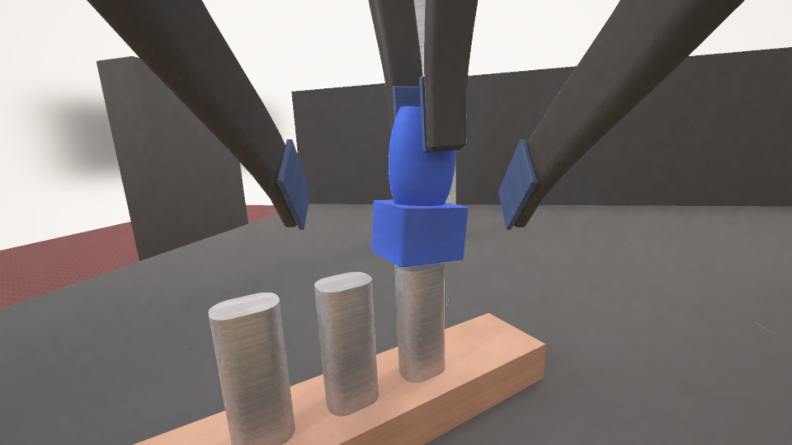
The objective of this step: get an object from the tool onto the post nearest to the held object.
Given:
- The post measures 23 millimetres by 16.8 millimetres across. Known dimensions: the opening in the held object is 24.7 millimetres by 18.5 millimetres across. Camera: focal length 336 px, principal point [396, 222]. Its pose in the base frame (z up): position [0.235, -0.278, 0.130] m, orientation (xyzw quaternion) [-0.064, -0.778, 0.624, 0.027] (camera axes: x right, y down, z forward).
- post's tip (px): [419, 263]
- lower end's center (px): [416, 255]
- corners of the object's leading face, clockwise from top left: [369, 250], [429, 245], [465, 259], [400, 267]
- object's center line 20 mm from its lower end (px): [419, 211]
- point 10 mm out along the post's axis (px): [418, 242]
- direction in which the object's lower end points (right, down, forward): [-0.06, 0.98, 0.17]
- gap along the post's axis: 5.2 mm
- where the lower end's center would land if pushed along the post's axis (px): [416, 265]
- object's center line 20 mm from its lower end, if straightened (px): [415, 211]

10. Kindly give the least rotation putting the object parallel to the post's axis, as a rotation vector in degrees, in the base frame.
[-2, 6, 0]

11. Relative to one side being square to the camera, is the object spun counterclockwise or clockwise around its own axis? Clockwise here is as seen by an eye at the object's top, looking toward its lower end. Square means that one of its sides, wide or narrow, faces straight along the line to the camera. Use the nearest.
counterclockwise

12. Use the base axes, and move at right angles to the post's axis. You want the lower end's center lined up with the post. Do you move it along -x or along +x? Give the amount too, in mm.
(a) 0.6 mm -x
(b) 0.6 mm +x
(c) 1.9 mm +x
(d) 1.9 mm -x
d

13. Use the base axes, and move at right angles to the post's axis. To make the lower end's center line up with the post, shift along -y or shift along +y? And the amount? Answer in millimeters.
3.3 mm -y

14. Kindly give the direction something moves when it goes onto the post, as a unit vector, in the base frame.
[0.00, 0.00, -1.00]

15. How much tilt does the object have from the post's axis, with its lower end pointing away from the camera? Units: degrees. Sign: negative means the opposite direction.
-3

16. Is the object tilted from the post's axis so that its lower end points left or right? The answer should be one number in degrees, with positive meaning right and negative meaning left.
-5

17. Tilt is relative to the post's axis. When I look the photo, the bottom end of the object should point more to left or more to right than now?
right

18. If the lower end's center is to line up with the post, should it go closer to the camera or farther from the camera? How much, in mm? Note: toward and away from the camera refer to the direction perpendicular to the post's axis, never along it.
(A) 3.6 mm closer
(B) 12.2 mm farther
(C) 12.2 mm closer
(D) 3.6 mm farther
D

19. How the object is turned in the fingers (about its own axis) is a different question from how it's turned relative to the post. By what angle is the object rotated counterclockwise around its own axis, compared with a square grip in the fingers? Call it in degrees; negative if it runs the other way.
0
